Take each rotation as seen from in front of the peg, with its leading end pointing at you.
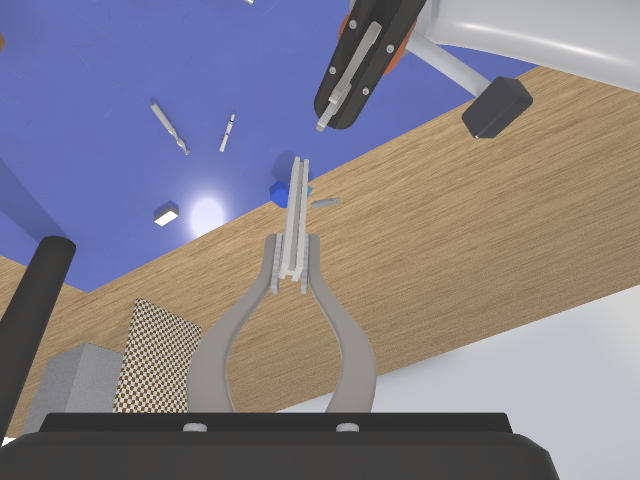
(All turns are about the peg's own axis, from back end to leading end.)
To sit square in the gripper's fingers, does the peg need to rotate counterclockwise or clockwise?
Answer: Clockwise

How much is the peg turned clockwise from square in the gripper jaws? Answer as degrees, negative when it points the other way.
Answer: -17
